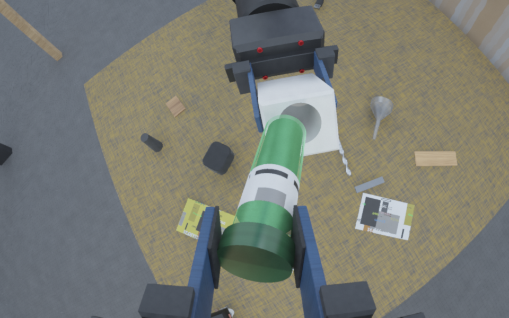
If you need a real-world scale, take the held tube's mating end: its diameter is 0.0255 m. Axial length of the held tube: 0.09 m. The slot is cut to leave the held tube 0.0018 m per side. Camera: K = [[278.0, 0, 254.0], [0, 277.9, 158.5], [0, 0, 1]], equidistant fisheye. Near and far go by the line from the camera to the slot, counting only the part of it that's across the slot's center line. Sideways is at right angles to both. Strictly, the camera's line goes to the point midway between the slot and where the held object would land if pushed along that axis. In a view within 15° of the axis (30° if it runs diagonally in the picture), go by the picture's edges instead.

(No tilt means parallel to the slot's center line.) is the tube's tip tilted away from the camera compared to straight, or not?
no
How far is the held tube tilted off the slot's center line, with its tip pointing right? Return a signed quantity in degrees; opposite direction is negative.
+17
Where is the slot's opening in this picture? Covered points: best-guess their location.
[300, 124]
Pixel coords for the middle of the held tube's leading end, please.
[285, 131]
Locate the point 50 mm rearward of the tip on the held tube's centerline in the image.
[271, 192]
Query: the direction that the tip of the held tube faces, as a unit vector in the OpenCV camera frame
[0.22, -0.65, 0.73]
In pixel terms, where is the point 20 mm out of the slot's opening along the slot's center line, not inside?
[305, 135]
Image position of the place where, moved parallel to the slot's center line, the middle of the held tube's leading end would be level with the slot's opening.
[283, 124]
